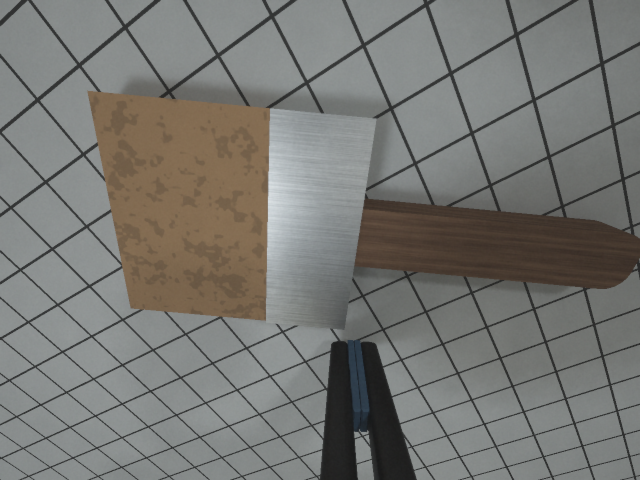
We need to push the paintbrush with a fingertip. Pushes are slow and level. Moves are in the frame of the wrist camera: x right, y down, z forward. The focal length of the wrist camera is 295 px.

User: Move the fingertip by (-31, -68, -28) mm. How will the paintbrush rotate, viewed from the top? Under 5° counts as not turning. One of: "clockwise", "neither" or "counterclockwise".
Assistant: clockwise

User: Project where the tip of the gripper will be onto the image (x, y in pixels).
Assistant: (251, 137)

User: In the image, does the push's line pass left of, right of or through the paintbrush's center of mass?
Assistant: Left of it

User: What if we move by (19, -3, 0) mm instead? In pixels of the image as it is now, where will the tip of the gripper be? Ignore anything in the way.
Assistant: (403, 340)

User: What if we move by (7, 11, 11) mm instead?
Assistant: (368, 366)

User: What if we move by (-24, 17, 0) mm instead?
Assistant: (287, 395)
